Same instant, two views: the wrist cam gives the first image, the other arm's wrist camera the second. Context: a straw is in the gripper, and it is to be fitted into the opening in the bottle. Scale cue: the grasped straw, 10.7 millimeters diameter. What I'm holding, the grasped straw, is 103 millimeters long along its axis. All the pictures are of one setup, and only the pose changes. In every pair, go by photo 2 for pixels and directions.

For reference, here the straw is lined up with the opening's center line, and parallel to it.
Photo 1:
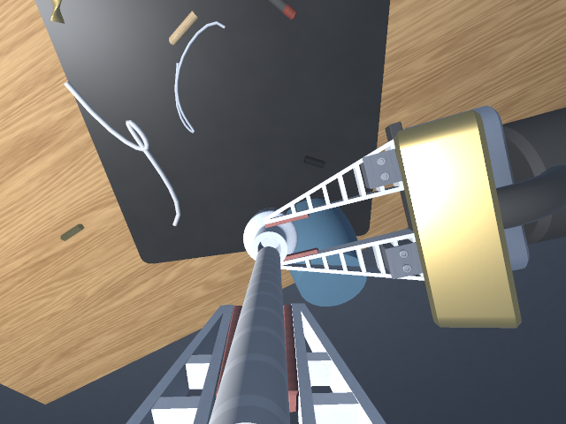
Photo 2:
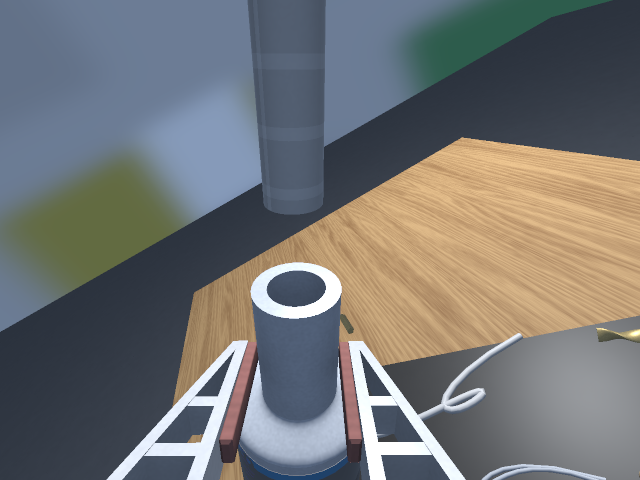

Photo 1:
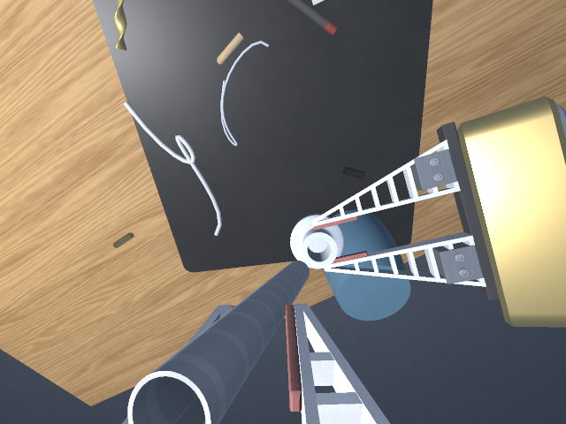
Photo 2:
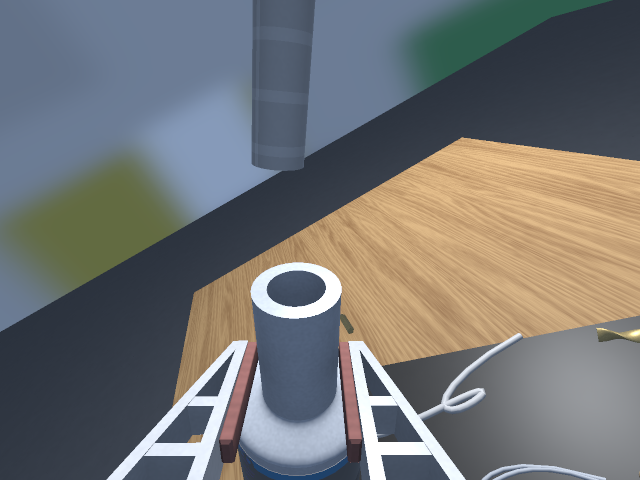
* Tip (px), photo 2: (277, 164)
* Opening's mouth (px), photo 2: (296, 287)
